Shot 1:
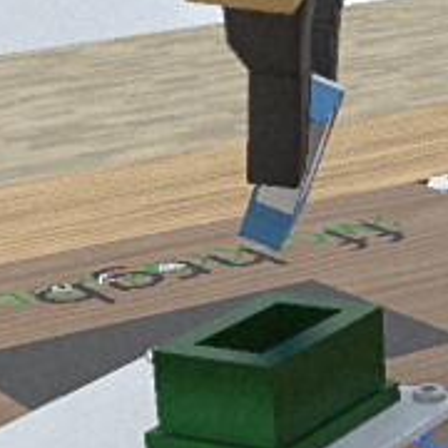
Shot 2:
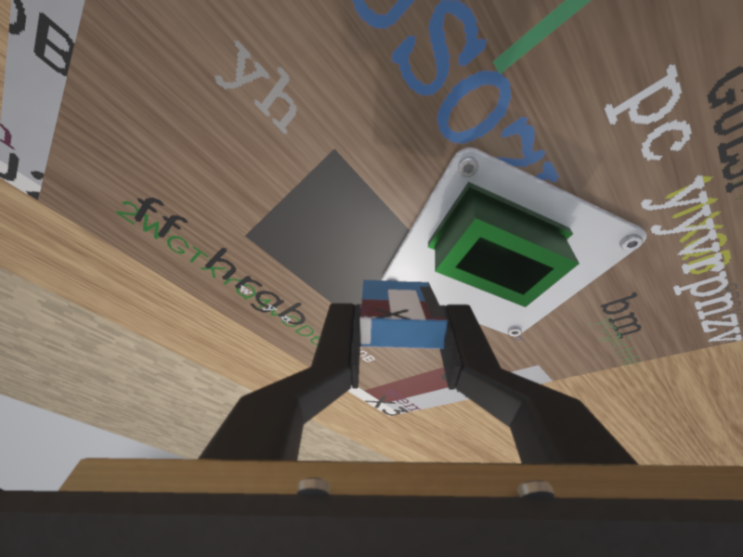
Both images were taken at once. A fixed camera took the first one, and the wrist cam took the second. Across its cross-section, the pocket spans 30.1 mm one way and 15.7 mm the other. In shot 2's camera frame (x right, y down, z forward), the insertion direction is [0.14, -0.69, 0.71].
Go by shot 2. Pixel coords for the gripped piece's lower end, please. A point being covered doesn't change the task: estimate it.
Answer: (395, 291)
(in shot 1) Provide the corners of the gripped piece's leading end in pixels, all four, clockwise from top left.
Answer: (264, 195), (300, 210), (277, 251), (239, 236)
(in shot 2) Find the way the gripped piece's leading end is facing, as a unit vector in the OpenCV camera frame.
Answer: [0.00, -0.35, 0.94]
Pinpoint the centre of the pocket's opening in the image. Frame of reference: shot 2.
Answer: (503, 267)
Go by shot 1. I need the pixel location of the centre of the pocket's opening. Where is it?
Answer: (269, 326)
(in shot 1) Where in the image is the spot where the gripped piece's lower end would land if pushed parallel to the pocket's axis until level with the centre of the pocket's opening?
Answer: (274, 272)
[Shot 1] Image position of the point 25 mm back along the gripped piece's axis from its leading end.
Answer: (308, 116)
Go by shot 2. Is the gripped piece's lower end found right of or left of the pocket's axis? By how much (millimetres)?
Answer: Left, 38.4 mm
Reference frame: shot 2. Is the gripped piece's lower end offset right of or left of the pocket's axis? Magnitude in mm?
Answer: Left, 38.4 mm
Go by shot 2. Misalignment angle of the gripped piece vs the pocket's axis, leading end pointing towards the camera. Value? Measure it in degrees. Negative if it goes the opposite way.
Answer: -22
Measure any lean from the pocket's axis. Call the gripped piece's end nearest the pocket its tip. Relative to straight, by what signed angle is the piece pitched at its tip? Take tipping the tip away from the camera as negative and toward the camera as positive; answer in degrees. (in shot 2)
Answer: -22°
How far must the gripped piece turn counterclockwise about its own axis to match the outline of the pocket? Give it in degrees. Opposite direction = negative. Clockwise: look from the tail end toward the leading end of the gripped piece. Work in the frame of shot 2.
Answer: -21
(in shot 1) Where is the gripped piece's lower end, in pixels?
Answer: (270, 222)
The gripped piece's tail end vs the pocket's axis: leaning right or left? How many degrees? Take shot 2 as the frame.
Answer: Right, 12 degrees
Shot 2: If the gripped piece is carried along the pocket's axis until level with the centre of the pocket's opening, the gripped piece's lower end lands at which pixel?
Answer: (397, 272)
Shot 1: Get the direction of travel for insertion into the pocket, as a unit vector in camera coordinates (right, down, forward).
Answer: [0.05, 0.93, 0.37]
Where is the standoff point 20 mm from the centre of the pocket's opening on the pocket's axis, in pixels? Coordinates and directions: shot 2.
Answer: (514, 310)
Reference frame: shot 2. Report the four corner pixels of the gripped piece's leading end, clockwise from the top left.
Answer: (364, 280), (427, 282), (425, 302), (363, 301)
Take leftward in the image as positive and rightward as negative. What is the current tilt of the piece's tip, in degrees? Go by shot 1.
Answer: 21°
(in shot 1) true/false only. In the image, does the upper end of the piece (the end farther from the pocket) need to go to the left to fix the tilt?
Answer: true
